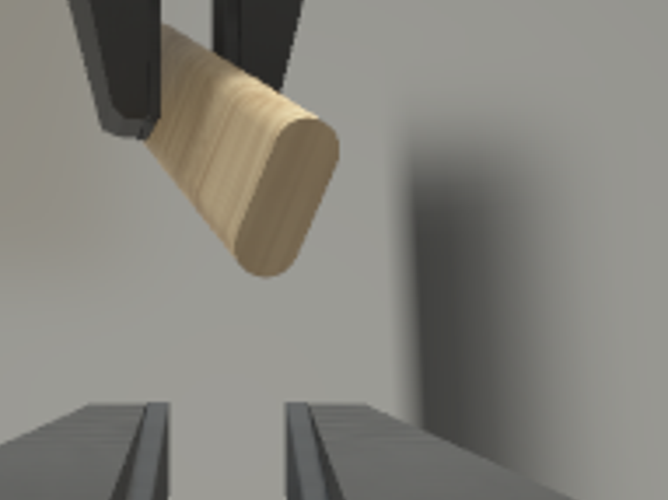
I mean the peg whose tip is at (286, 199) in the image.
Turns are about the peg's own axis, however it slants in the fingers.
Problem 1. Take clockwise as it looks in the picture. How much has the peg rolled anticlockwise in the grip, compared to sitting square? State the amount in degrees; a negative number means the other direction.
-15
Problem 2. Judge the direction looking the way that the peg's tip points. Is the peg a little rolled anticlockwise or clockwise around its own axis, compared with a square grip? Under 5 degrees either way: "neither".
Anticlockwise
